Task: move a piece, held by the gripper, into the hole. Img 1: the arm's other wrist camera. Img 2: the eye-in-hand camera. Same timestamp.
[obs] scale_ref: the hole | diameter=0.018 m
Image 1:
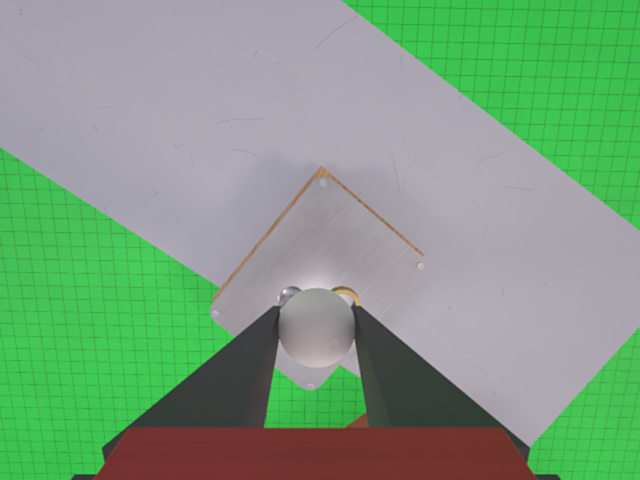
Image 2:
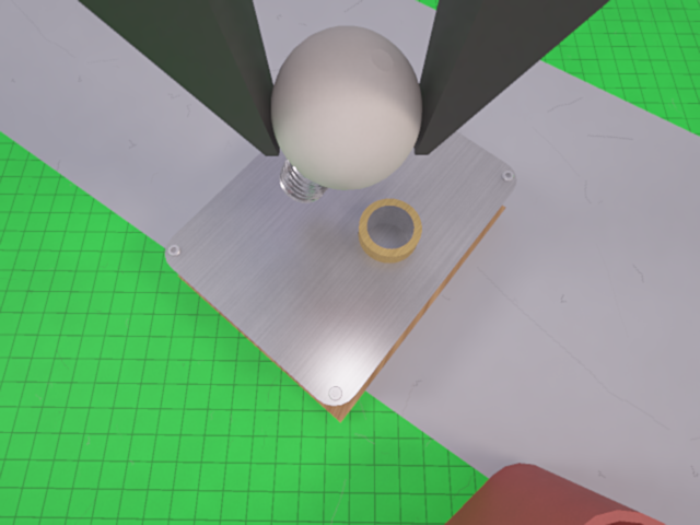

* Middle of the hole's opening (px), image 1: (342, 307)
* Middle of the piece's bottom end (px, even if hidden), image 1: (290, 298)
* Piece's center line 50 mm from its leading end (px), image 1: (326, 336)
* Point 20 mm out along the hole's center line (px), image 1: (344, 320)
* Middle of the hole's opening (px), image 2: (390, 226)
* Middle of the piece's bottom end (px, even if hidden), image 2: (302, 181)
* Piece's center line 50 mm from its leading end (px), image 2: (365, 85)
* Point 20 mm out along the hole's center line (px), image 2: (397, 202)
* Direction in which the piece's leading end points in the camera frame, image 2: [-0.40, 0.24, 0.89]
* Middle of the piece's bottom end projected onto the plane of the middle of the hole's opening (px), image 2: (306, 201)
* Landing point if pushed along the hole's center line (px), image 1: (292, 291)
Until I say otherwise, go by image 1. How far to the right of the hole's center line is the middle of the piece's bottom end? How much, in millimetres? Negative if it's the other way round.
-32
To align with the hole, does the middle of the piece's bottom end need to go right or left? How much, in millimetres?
Right, 32 mm
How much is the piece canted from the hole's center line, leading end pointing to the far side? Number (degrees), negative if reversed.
-3
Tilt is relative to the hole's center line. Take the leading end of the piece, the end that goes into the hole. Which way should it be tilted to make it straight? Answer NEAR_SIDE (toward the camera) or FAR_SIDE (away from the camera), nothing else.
FAR_SIDE
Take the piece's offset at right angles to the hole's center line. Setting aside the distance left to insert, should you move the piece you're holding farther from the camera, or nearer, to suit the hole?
Farther
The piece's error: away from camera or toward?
Toward the camera.
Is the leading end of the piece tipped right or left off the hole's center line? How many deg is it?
Left, 24 degrees
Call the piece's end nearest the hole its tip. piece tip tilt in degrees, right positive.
-24
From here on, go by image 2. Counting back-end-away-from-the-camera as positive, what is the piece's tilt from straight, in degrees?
-2 degrees
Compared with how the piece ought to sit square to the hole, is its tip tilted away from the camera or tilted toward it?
Away from the camera
